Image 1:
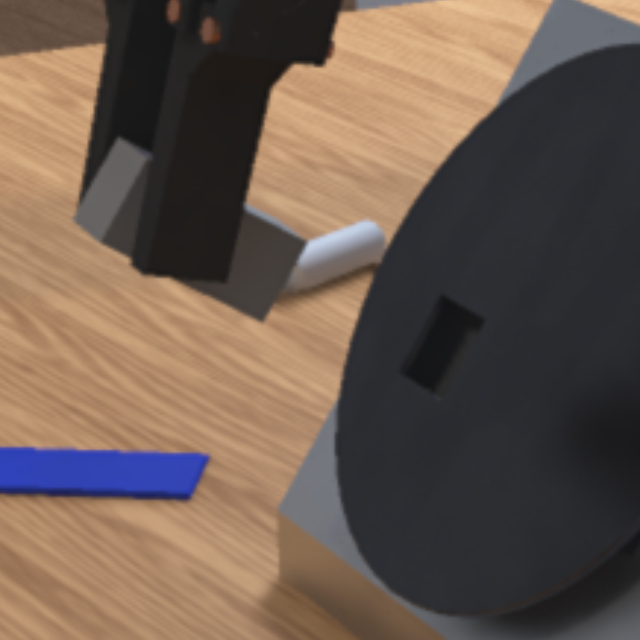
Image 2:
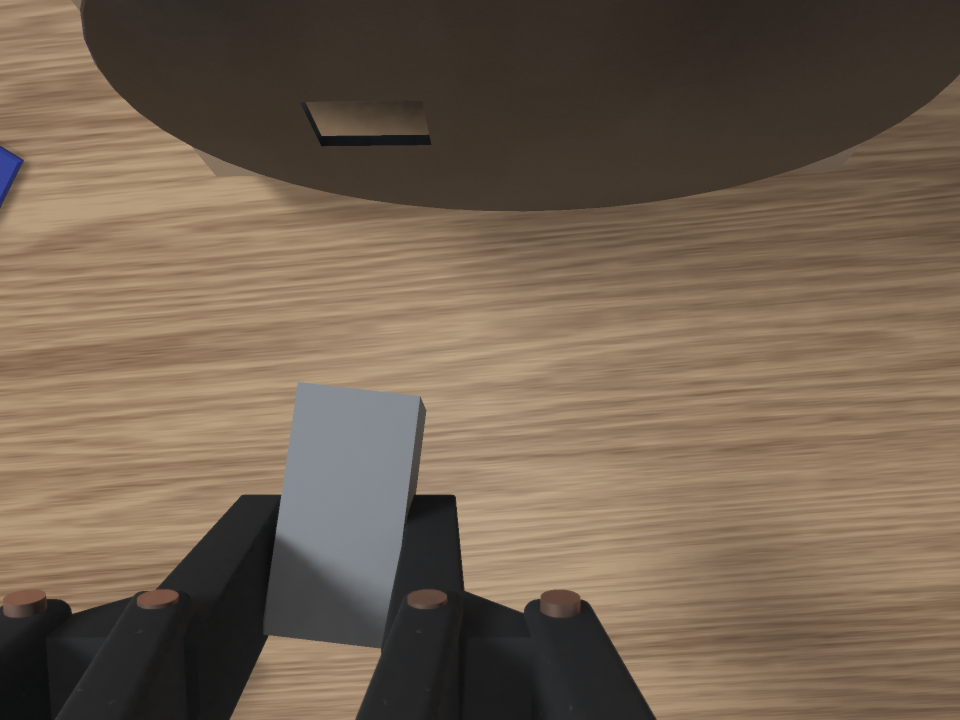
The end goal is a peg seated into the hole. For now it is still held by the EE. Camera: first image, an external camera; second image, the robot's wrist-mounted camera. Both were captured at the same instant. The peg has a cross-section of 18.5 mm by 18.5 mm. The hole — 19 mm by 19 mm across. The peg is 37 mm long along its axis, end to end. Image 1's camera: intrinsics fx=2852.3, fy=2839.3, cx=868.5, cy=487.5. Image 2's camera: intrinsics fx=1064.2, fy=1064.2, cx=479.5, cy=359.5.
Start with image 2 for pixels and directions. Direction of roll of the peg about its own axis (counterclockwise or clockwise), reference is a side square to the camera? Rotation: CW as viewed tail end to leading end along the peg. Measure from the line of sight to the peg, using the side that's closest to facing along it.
Counterclockwise

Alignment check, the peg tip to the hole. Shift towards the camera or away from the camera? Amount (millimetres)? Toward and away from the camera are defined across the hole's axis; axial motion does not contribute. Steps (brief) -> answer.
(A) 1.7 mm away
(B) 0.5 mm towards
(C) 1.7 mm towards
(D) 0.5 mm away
Image 2: leading end at [365, 396], hole at [368, 124]
Image 1: leading end at [269, 270], hole at [441, 346]
Let g be the gap along the axis, d the offset away from image 2's camera, and s the offset to the right in image 2
s ≈ 0.2 mm
In image 2 it looks 42.0 mm out along the axis: 0.93 g + 0.37 d = 42.0
In image 1 it looks 1.7 mm across the axis (down is positive): 0.98 d + 0.19 s = 1.7
Solving: g = 44.5 mm, d = 1.7 mm
=> C

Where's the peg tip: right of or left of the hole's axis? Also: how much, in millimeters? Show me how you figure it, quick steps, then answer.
Leading end at [365, 396], hole at [368, 124]
Gap along the axis ≈ 44.5 mm
Pushed straight in, it lands at [370, 128]
Its miss has a component of 1.4 px right
Scale that way ≈ 6.14 px/mm
Offset = 1.4 / 6.14 = 0.2 mm
=> Right, 0.2 mm
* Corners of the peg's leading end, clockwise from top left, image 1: [276, 219], [308, 242], [262, 323], [232, 298]
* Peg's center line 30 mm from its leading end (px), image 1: [140, 205]
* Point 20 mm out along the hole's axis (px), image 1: [368, 310]
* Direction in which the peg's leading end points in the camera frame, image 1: [0.71, 0.38, 0.60]
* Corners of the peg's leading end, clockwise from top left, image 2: [297, 381], [420, 396], [426, 410], [316, 397]
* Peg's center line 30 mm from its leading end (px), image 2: [339, 589]
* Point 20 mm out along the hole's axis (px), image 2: [366, 243]
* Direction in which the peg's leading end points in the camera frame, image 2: [0.11, -0.98, 0.16]
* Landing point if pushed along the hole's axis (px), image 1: [437, 353]
